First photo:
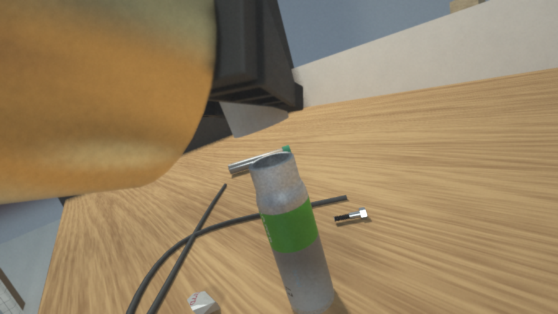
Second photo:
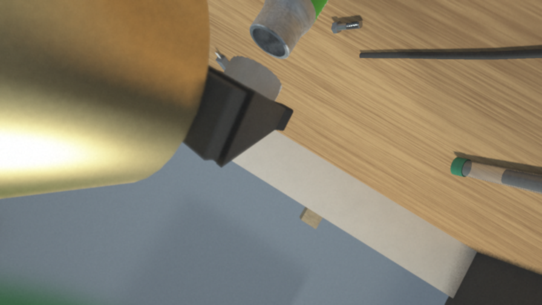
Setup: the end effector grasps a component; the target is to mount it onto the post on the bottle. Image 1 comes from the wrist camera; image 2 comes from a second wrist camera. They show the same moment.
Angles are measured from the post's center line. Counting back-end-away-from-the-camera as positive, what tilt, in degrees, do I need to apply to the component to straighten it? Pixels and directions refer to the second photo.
3 degrees
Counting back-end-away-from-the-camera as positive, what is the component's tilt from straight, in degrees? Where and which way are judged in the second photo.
-3 degrees
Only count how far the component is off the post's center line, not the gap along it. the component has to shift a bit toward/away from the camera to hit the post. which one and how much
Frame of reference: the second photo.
toward, 1.6 mm
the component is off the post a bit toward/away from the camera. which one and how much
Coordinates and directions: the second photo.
away, 1.6 mm
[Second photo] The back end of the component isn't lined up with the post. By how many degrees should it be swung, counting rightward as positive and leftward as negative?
-4°
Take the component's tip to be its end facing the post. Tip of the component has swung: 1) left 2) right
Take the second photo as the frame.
1
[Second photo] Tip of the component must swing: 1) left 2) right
2
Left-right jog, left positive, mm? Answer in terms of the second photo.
3.7 mm
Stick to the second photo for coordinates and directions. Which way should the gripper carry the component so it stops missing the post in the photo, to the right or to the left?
It should carry it to the left.
